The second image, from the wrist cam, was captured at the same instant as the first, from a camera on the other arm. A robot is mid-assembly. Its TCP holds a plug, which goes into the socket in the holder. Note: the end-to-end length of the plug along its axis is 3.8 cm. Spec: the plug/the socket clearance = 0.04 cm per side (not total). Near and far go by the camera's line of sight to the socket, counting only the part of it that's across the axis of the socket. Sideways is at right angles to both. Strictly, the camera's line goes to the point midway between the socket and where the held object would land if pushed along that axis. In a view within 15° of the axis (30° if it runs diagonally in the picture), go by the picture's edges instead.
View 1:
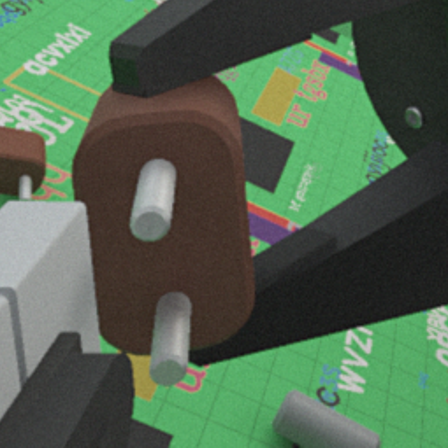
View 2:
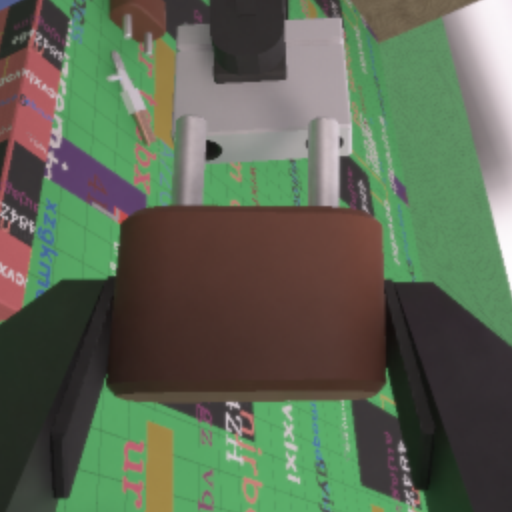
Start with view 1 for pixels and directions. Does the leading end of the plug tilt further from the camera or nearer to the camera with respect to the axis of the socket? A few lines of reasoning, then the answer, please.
Leading end at x=159, y=300
30 mm back along its center line: x=171, y=197
If it were straight, that would be at x=221, y=183
The difference has a component of 32.9 px further from the camera
At about 6.06 px/mm, that's 32.9 / 6.06 = 5.4 mm
Its tail end leans asin(5.4 / 30) = 10° that way, so its leading end points nearer to the camera
=> nearer
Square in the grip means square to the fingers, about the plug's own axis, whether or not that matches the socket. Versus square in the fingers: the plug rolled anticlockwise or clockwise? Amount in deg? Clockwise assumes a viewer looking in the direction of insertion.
3 deg anticlockwise
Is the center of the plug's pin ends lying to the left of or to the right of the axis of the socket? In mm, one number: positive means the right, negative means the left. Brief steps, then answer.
Leading end at x=159, y=300, socket at x=59, y=310
Gap along the axis ≈ 2.3 mm
Pushed straight in, it lands at x=153, y=312
Its miss has a component of 80.8 px to the right
Scale that way ≈ 8.97 px/mm
Offset = 80.8 / 8.97 = 9.0 mm
=> 9.0
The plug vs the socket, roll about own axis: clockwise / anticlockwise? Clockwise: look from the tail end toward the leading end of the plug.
clockwise
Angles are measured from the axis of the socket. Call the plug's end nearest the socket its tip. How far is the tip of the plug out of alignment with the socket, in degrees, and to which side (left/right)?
10 degrees, right
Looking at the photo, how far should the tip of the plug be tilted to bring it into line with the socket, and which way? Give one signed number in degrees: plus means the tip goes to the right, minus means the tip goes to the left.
-10°
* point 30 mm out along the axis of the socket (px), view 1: x=145, y=188
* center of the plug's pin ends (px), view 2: x=258, y=119
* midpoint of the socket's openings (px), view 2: x=264, y=146
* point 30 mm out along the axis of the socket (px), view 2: x=268, y=328
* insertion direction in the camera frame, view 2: [-0.09, -0.81, 0.58]
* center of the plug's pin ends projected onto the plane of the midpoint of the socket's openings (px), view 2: x=257, y=107
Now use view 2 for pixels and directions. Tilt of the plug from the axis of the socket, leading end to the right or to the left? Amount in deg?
3 deg right
